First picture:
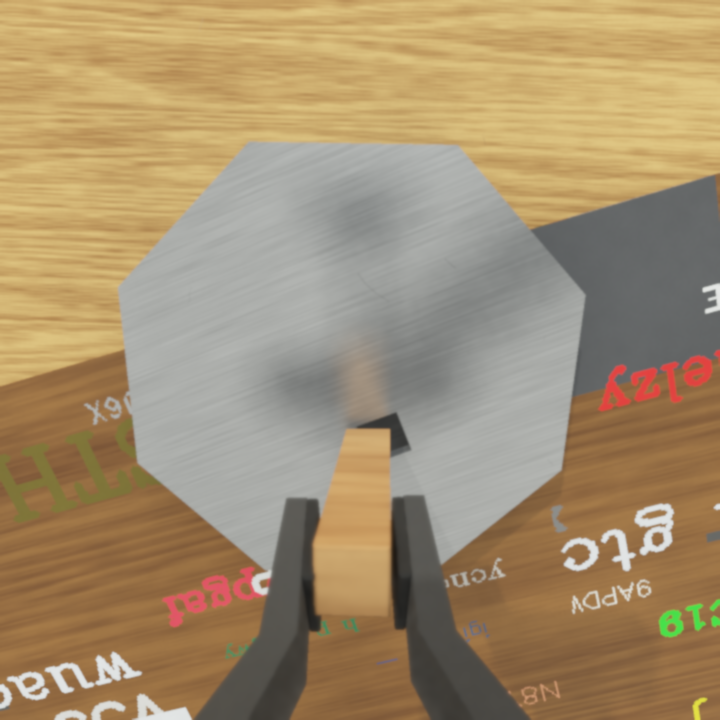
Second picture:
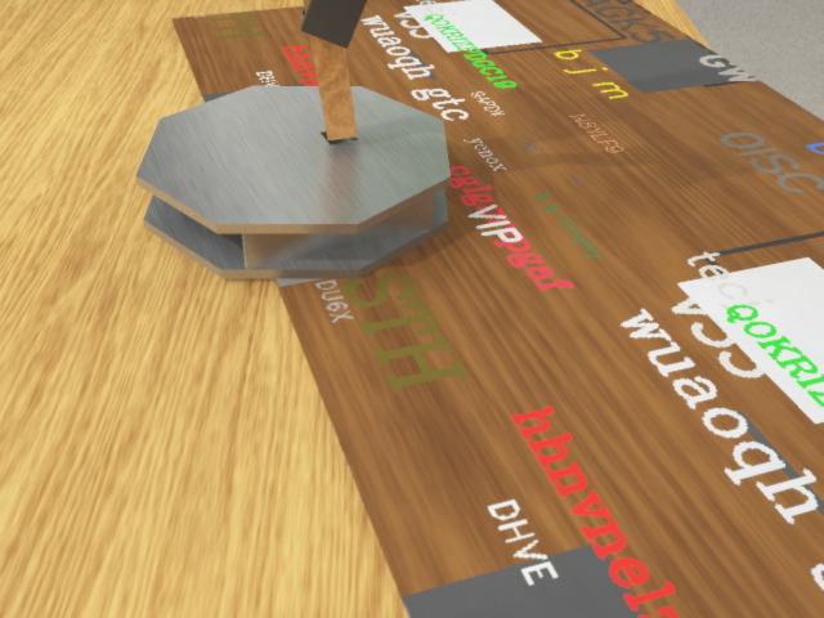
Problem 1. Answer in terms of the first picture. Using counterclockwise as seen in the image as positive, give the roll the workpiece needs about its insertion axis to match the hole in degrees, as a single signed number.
21
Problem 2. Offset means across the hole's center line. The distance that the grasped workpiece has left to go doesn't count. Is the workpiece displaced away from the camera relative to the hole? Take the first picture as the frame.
Yes
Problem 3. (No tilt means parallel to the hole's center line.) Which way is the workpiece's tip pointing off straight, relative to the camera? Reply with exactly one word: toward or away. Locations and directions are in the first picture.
away
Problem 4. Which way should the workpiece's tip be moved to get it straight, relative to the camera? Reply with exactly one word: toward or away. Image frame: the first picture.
toward
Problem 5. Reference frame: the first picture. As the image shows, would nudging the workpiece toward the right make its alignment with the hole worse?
No
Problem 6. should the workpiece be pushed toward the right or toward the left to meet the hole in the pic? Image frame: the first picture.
toward the right
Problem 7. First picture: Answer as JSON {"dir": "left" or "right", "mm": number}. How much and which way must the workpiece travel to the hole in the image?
{"dir": "right", "mm": 5.1}
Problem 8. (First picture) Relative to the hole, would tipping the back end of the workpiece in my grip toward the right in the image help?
Yes
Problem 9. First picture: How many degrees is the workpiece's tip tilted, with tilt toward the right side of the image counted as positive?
3°
